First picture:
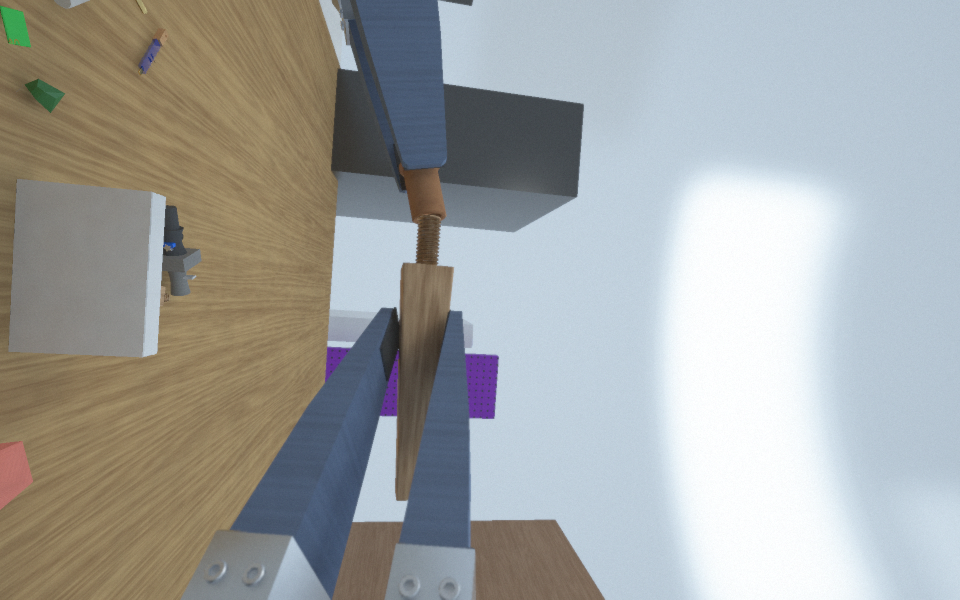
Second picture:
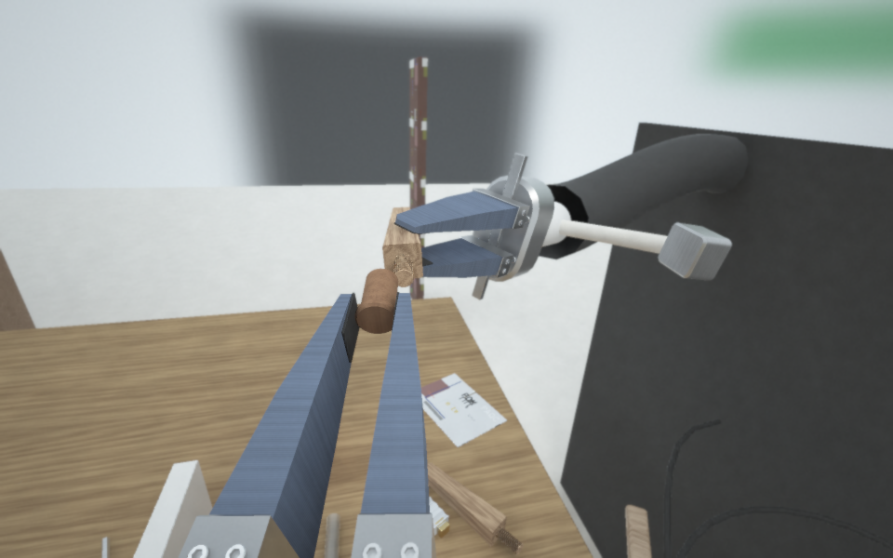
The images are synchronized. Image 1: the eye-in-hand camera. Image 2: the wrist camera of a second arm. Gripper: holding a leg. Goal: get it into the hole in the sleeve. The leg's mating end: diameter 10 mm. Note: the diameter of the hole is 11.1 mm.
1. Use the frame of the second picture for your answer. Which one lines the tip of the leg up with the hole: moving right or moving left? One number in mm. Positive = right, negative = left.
-10.1
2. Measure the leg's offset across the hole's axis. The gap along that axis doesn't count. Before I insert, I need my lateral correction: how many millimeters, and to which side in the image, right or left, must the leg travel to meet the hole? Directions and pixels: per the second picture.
10.1 mm, left
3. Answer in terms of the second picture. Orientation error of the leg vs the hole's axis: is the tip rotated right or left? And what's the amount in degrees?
Right, 2°
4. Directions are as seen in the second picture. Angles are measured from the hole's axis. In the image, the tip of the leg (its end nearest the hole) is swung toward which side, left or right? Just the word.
right
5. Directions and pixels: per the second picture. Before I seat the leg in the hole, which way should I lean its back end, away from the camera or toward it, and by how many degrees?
Toward the camera, by 14 degrees.
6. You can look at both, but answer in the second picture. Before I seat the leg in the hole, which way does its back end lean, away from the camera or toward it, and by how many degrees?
Away from the camera, by 14 degrees.
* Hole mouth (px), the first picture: (429, 219)
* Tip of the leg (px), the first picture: (429, 218)
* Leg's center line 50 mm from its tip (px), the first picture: (422, 336)
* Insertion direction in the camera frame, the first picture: [-0.20, -0.97, 0.14]
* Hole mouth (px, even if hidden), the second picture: (382, 280)
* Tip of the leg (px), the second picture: (403, 278)
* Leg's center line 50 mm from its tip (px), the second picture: (402, 244)
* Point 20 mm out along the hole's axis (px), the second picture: (385, 256)
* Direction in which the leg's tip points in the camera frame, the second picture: [0.11, 0.42, -0.90]
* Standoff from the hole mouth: 3.1 mm
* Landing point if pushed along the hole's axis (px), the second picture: (403, 282)
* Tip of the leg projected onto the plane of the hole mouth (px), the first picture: (428, 211)
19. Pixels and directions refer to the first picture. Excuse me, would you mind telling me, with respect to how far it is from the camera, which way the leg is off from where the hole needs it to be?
Too near the camera
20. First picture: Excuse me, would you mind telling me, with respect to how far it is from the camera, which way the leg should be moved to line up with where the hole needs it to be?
Farther from the camera
